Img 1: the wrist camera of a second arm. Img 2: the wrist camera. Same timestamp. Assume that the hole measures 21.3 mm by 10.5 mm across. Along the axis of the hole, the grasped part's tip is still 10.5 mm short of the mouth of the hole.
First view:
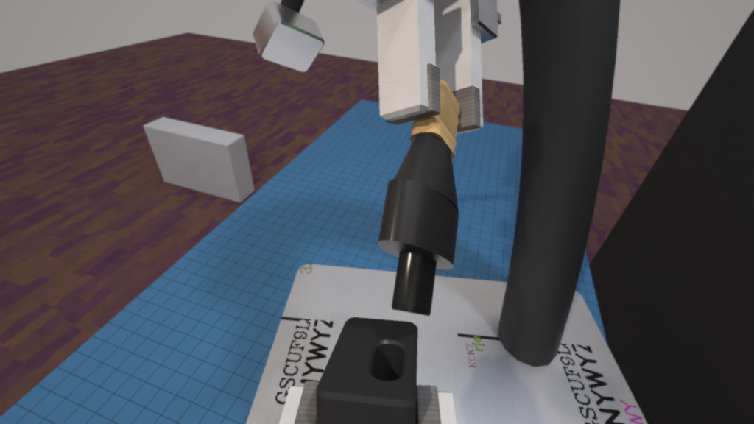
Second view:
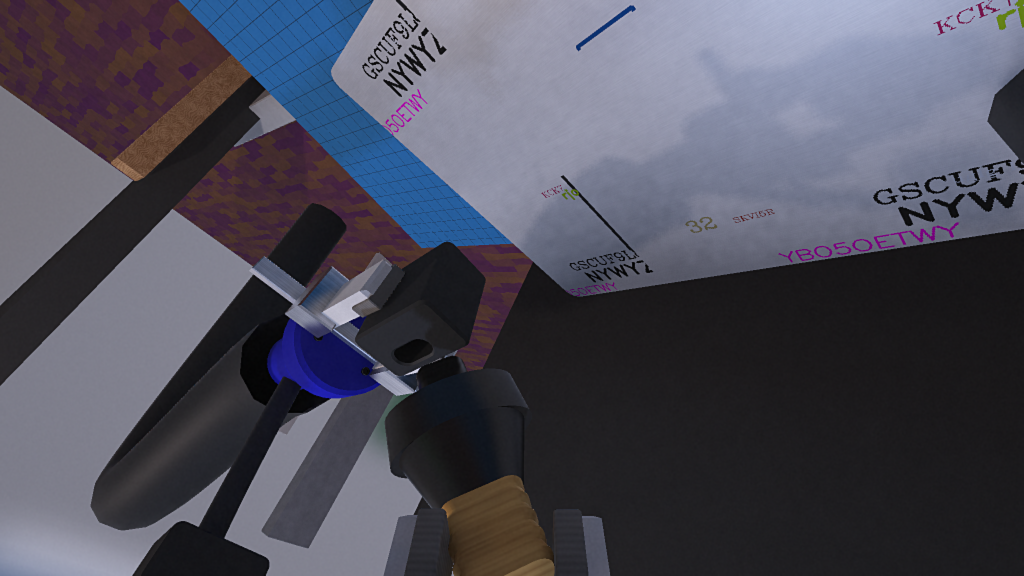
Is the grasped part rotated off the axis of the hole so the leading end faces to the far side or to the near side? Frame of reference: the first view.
Near side
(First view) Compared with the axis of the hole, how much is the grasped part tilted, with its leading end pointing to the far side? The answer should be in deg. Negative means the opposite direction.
-28.2
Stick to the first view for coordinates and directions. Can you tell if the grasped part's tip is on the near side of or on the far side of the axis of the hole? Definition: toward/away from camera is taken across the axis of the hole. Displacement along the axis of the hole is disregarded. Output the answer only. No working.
Far side
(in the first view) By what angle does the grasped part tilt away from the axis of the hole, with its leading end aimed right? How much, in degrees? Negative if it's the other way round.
-6.2
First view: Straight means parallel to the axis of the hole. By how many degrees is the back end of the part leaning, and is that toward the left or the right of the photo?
6.2°, toward the right.
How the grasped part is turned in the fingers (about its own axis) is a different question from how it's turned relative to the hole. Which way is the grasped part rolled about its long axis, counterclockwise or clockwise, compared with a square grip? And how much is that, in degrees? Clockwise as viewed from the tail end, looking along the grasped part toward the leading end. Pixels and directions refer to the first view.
Counterclockwise, 10.4°
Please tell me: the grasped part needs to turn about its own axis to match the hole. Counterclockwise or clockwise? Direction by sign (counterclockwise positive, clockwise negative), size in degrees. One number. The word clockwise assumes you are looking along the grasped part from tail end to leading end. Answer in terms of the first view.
+26.8
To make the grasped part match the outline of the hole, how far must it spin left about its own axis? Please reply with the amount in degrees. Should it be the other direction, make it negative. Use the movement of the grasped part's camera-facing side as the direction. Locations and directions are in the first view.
-26.8
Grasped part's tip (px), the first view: (411, 312)
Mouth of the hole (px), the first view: (388, 358)
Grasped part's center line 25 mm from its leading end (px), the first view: (419, 248)
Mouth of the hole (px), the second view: (412, 353)
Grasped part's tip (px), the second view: (439, 369)
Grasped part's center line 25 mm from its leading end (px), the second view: (451, 406)
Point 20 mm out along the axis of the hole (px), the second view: (398, 388)
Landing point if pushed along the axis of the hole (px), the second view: (445, 351)
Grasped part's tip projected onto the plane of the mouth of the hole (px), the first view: (410, 337)
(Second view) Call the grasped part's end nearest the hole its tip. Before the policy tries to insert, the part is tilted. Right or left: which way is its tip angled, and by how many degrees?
Left, 19.3 degrees
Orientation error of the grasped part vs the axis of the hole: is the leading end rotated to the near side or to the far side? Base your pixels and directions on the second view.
Far side
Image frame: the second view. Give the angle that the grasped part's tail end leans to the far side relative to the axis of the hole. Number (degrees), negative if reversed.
-21.8
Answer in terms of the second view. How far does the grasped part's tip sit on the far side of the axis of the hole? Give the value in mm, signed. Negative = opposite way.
-8
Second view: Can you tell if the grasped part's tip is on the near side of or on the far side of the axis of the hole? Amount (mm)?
Near side, 8 mm
